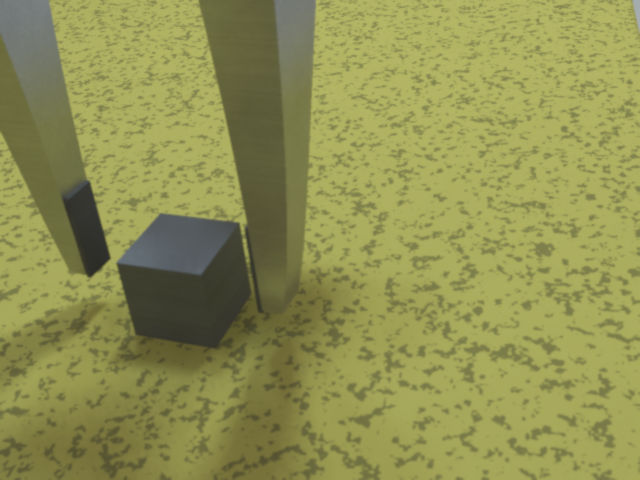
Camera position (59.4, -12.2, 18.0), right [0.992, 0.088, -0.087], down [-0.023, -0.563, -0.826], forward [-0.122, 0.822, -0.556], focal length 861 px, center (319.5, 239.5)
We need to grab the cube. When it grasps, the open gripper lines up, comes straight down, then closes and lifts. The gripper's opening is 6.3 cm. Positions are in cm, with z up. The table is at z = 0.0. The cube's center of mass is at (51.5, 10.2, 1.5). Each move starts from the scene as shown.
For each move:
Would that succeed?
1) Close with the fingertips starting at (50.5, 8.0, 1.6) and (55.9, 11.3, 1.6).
No
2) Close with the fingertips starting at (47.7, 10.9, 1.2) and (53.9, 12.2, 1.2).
No
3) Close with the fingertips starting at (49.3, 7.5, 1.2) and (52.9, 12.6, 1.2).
Yes
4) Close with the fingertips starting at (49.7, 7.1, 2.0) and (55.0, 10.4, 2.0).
No
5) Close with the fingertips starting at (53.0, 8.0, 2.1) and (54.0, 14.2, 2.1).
No
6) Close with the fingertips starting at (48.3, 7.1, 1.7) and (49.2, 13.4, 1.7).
No
